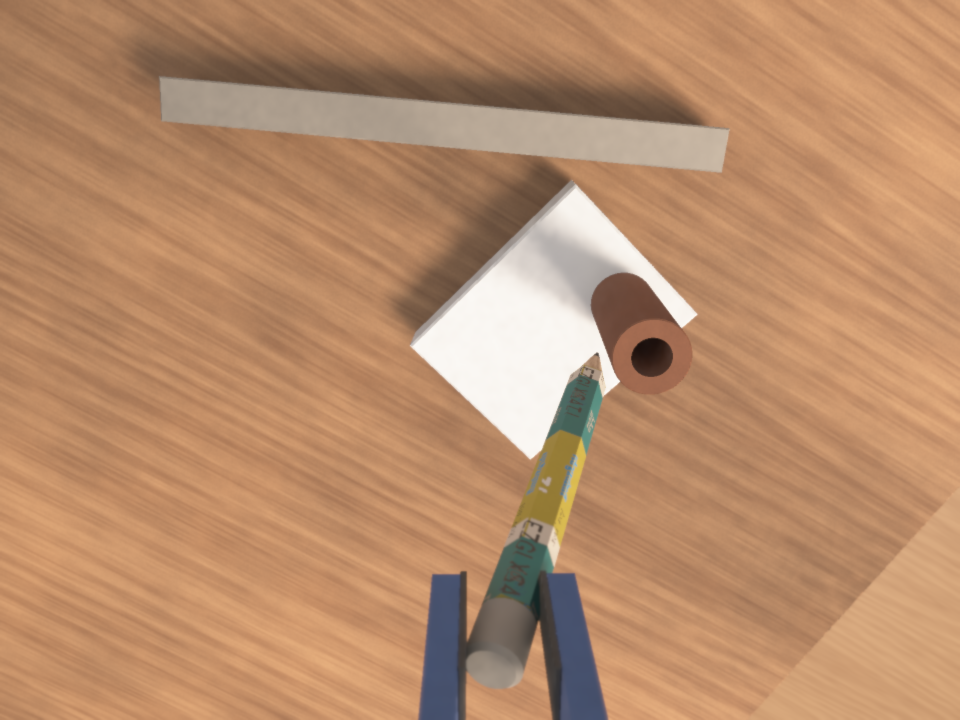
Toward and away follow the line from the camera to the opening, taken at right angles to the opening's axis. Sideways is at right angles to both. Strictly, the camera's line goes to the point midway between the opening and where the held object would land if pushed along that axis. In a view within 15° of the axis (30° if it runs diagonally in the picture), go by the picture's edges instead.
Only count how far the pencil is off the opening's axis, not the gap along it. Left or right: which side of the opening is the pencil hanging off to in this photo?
left
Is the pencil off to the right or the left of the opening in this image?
The left
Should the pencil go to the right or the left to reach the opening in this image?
The right
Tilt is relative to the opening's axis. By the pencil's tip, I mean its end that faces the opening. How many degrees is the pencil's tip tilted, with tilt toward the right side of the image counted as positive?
16°
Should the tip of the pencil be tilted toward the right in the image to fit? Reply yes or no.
no
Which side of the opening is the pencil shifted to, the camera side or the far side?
The camera side, 8.9 mm.
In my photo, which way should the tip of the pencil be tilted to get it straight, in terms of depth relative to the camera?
Away from the camera
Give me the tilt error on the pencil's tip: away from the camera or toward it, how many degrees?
Toward the camera, 2°
